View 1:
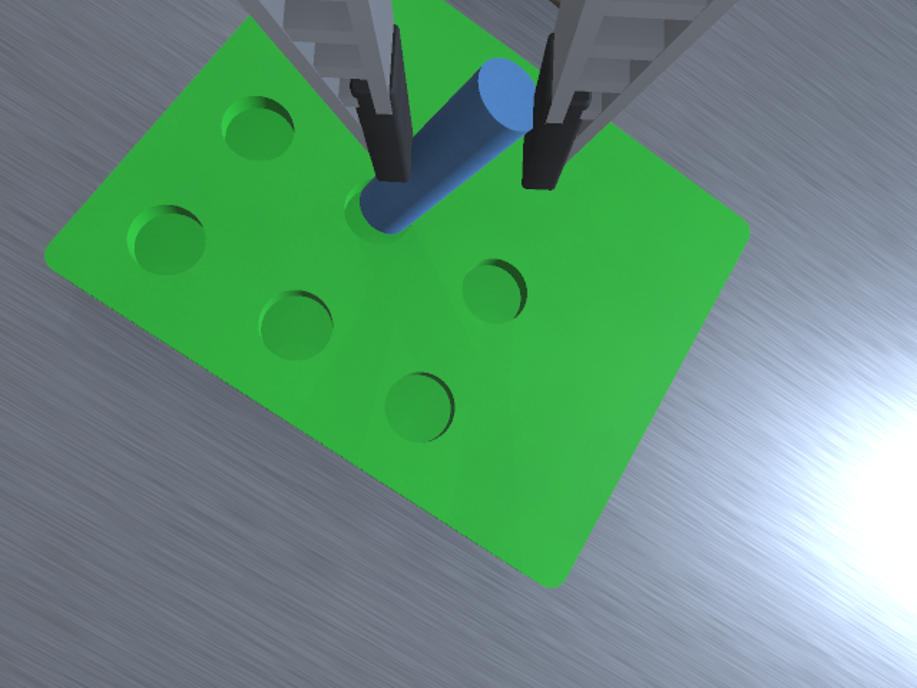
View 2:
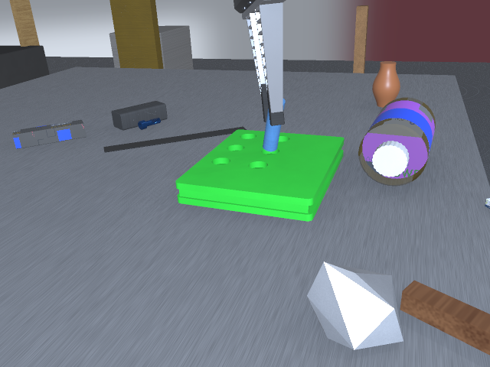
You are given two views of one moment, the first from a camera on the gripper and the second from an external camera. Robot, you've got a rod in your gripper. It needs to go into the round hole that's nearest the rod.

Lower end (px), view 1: [385, 207]
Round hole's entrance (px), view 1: [378, 211]
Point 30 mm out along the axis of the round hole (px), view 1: [389, 161]
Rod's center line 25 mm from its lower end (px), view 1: [431, 165]
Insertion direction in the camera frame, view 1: [-0.20, 0.15, 0.97]
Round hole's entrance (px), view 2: [270, 151]
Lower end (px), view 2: [270, 146]
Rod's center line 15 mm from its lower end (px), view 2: [271, 135]
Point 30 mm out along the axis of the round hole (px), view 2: [269, 123]
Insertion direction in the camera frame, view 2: [0.05, 0.91, 0.42]
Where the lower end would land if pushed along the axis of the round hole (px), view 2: [270, 151]
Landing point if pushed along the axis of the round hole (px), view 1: [384, 214]
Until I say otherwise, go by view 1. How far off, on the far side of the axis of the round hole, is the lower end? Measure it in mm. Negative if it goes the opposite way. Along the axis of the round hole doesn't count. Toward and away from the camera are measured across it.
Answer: -0.5
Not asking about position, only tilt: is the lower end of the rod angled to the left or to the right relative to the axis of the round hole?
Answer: Left
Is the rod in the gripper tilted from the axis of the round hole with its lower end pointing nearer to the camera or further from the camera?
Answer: Nearer
